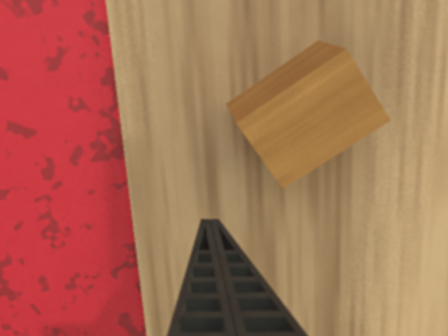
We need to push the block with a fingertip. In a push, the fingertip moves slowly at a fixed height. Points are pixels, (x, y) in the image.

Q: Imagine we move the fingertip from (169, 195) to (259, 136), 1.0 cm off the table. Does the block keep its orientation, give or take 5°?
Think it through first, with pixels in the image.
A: In the image, it goes mostly right.
The center of mass is at (301, 111).
The push's line passes through the center of mass.
Pushing right, through the center of mass, slides it with almost no turn.
Answer: Yes
